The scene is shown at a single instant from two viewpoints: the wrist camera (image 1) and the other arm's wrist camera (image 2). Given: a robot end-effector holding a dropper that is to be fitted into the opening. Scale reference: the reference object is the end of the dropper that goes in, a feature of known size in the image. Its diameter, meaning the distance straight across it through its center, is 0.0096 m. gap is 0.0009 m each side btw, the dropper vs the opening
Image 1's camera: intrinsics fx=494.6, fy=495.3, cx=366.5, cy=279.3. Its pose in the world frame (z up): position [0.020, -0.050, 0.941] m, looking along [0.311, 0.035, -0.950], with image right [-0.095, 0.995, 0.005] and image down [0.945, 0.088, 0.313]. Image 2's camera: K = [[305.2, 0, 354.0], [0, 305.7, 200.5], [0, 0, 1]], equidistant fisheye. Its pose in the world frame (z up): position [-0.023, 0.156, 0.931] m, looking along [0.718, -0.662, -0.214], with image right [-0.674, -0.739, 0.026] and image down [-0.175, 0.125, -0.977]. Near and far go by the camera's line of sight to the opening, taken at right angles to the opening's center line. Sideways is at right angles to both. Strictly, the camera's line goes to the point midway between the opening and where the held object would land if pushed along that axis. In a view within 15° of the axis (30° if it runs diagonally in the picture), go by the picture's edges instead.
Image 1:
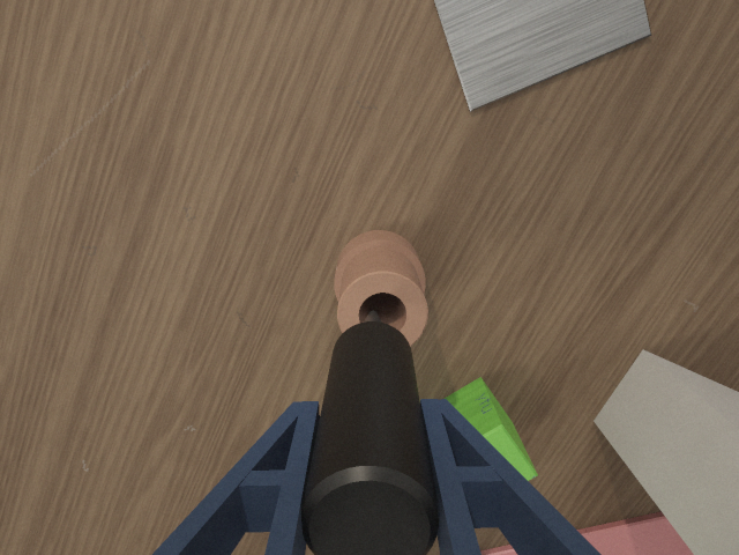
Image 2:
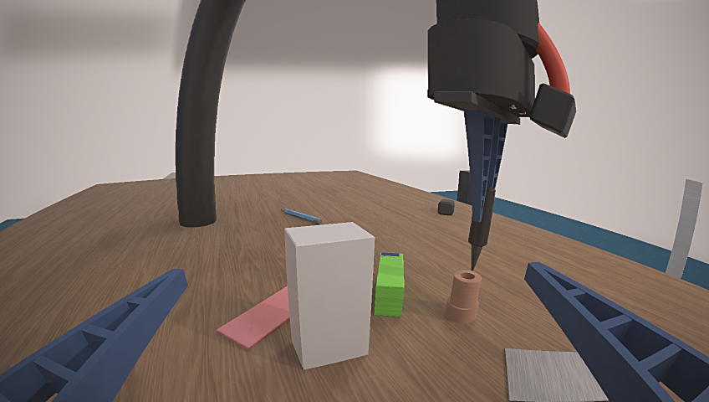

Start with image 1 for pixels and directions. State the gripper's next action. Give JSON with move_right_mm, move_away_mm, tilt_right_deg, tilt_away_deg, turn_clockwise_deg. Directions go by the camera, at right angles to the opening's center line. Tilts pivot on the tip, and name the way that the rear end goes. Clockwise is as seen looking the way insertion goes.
{"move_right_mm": 2.2, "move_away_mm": 2.1, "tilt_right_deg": 1, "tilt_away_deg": 1, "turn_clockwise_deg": 0}
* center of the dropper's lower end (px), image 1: x=373, y=314
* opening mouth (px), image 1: x=382, y=315
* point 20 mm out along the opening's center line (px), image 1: x=386, y=353
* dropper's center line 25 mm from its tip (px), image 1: x=372, y=364
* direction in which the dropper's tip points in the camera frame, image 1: [0.02, -0.29, 0.96]
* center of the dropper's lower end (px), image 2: x=472, y=270
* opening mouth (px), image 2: x=467, y=275
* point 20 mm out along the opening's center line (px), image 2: x=471, y=251
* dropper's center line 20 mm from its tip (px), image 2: x=477, y=245
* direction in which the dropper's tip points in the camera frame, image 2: [-0.06, 0.98, 0.21]
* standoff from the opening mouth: 4 mm
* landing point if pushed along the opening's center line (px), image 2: x=471, y=275
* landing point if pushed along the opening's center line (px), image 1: x=372, y=307
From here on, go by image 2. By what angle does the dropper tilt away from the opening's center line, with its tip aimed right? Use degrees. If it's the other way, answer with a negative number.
-1.6
